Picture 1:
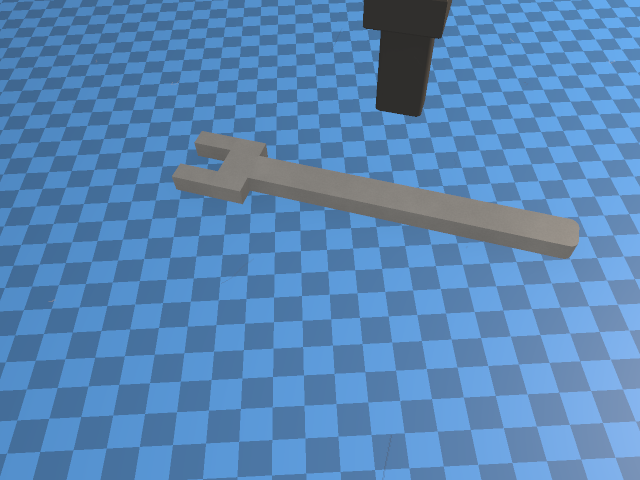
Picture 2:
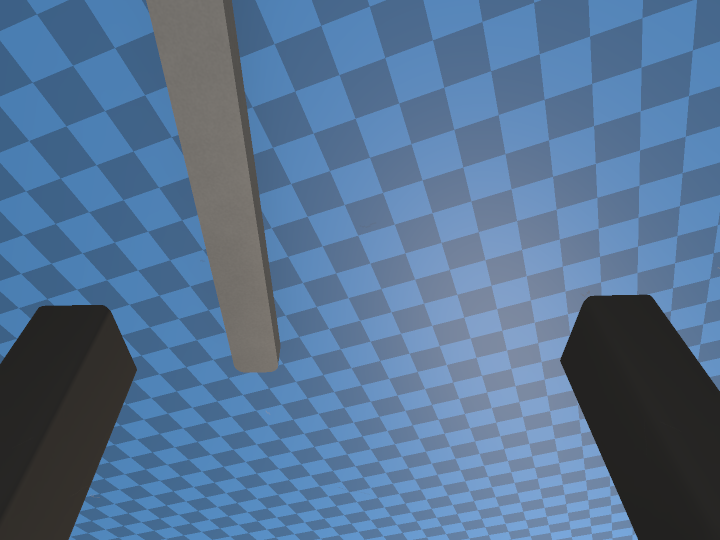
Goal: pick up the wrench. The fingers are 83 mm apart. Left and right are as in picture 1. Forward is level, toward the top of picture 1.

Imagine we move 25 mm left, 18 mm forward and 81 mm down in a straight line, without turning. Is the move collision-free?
No.
